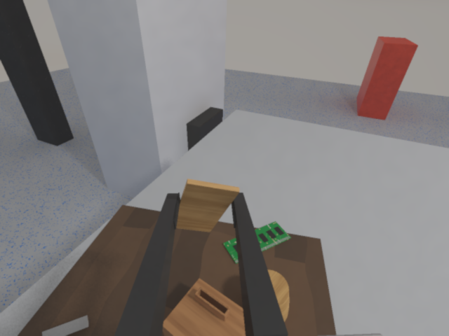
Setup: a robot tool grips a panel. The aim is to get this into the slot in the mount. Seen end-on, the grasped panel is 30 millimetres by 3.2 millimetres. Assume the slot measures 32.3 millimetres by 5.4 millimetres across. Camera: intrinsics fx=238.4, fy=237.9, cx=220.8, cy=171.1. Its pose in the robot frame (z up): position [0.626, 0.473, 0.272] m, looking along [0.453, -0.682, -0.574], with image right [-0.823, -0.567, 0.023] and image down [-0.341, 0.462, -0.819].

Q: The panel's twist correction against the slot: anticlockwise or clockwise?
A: The twist correction is clockwise.

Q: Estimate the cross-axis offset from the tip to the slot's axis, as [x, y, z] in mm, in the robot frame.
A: [-20.4, 0.4, 0.0]

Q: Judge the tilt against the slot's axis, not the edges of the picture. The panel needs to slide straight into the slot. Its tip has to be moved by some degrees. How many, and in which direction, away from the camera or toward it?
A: 22.0 degrees, toward the camera.

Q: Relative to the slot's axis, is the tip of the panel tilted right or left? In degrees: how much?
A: Left, 13.2°

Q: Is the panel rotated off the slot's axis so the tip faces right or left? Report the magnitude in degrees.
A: Left, 13.2°

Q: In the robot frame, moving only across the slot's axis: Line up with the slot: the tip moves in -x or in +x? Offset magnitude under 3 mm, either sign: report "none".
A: -x

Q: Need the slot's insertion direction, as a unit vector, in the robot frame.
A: [0.00, 0.00, -1.00]

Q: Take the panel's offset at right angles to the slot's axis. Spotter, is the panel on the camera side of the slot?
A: No

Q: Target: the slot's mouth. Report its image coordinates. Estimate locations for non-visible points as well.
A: [212, 300]

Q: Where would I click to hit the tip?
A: [191, 228]

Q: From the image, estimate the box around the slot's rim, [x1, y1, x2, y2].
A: [197, 289, 227, 313]

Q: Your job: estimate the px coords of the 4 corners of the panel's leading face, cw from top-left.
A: [172, 223], [210, 228], [209, 232], [171, 227]

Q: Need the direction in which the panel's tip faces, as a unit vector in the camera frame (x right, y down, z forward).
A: [-0.28, 0.54, 0.79]

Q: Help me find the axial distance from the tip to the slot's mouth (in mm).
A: 88 mm

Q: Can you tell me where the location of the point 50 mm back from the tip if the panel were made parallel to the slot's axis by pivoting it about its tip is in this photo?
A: [187, 176]

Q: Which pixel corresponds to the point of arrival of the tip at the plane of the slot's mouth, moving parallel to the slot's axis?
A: [195, 288]
